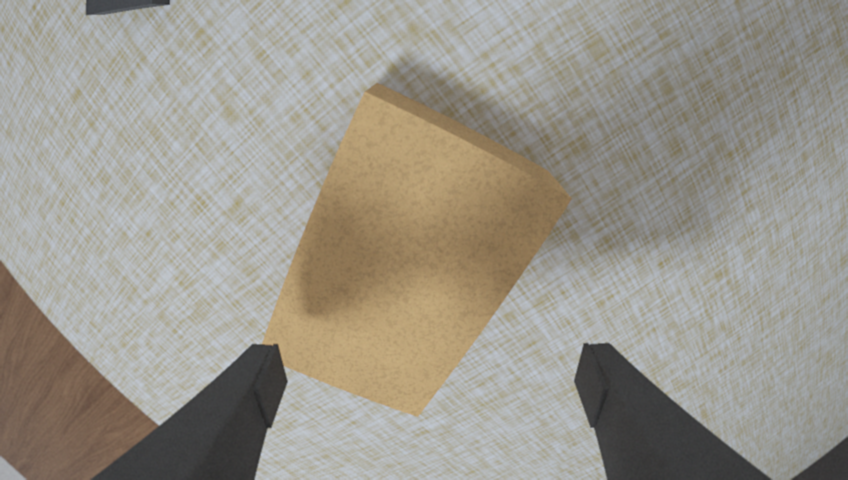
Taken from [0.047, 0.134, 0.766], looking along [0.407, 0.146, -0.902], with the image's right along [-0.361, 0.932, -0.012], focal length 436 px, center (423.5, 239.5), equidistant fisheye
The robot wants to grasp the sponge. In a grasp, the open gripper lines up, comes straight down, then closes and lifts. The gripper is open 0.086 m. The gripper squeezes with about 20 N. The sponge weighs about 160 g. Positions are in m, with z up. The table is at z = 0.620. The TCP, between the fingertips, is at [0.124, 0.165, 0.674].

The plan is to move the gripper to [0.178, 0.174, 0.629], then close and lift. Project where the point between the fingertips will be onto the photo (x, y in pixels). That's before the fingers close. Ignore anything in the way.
[404, 387]

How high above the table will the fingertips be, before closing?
0.009 m

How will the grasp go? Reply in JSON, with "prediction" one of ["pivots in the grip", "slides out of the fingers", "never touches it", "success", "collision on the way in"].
{"prediction": "slides out of the fingers"}

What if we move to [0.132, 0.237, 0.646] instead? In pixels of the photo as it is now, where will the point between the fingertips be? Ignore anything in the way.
[593, 376]

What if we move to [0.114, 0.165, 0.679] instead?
[445, 351]

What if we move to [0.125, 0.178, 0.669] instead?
[471, 368]

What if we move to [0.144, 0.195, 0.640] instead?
[485, 364]

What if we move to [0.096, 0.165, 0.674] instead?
[473, 287]

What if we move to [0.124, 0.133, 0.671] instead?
[322, 326]
